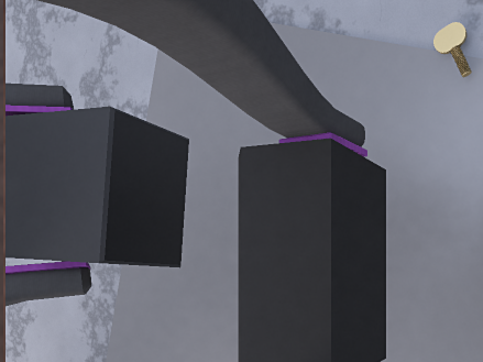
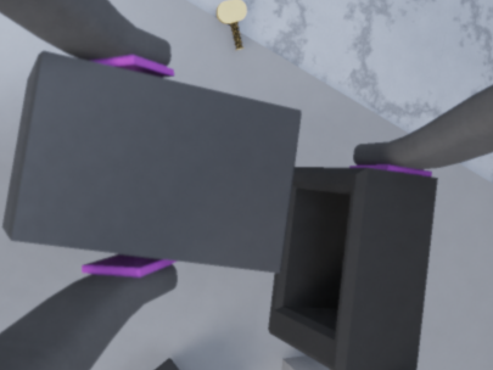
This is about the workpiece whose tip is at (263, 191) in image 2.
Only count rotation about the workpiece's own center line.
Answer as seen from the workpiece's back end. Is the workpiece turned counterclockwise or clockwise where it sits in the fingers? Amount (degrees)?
counterclockwise, 2°
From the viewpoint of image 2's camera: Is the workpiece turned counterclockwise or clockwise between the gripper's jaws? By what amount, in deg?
counterclockwise, 2°
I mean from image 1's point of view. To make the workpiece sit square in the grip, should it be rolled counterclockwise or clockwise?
counterclockwise
